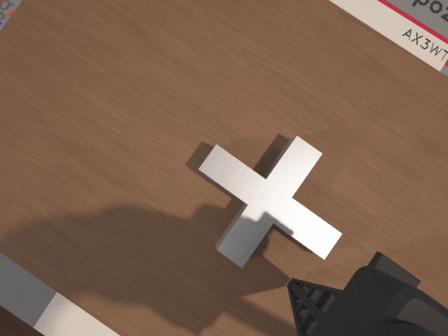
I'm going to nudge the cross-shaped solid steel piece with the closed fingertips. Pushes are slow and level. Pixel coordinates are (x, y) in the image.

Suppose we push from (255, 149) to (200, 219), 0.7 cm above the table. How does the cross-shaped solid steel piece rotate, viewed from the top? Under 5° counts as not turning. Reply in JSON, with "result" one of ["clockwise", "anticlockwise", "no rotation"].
{"result": "anticlockwise"}

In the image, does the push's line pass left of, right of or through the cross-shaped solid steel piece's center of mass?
Left of it

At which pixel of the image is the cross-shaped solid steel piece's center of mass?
(267, 200)

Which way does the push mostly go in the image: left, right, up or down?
down
